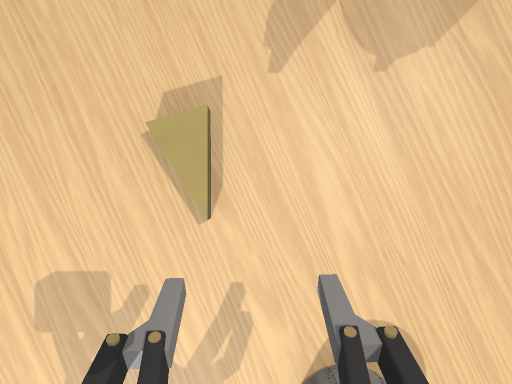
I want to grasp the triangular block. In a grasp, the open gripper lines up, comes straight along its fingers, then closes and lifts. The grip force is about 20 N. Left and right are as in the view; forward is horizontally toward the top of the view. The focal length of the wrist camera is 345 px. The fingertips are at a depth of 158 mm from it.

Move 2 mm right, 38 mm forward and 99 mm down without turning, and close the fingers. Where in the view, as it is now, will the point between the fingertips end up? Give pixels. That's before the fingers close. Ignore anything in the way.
(254, 198)

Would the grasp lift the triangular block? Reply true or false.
false

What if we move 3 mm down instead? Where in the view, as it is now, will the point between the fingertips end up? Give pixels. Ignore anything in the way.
(251, 283)

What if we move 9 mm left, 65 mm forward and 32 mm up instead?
(228, 131)

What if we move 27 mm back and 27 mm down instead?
(251, 321)

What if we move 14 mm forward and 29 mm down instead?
(251, 245)

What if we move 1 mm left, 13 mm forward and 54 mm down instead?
(250, 240)

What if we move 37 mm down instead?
(251, 267)

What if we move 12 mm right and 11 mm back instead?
(277, 308)
